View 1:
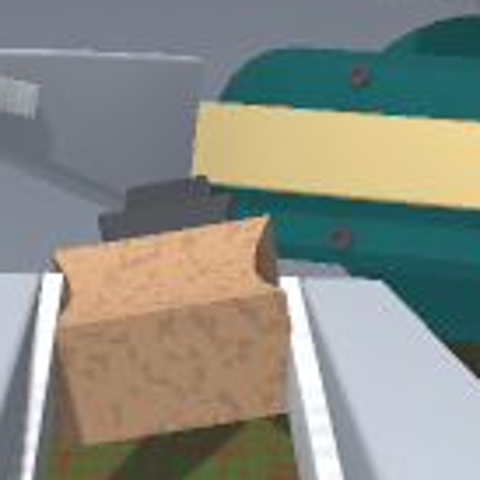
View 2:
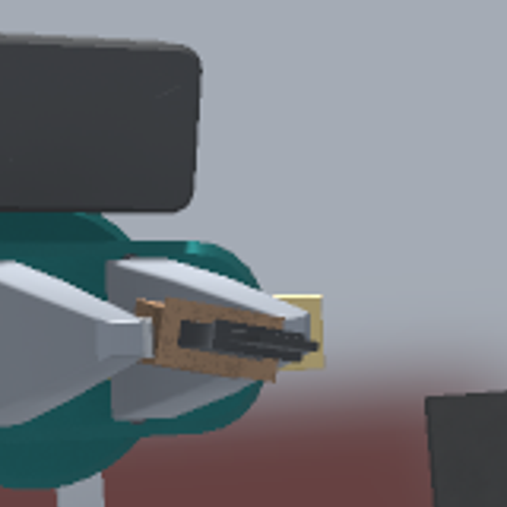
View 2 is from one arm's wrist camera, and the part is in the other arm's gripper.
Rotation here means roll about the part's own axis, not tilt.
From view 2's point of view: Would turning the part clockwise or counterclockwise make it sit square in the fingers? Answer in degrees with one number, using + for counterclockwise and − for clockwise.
11.2
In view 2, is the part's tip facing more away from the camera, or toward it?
Toward
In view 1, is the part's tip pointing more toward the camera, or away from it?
Away
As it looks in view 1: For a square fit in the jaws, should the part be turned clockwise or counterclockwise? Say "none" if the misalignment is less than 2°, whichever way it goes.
Clockwise
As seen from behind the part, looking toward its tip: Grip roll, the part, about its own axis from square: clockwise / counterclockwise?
Counterclockwise
